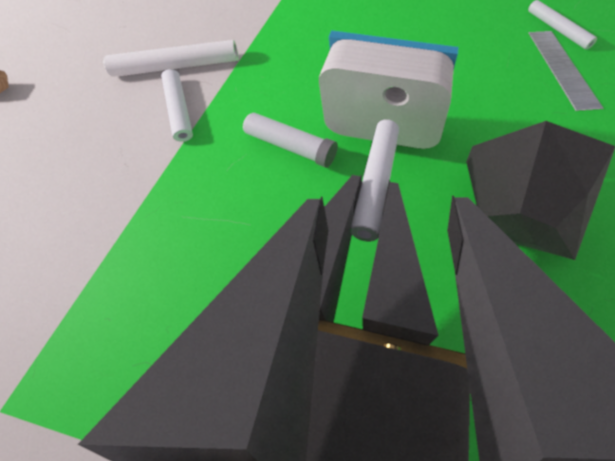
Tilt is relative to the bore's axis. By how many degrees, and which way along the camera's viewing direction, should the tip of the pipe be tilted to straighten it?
8° toward the camera
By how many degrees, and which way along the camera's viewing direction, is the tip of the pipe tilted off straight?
8° away from the camera
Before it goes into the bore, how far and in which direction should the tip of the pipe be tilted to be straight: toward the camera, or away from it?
8° toward the camera
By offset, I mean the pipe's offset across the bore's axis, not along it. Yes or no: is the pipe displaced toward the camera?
No
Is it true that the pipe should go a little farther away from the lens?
No
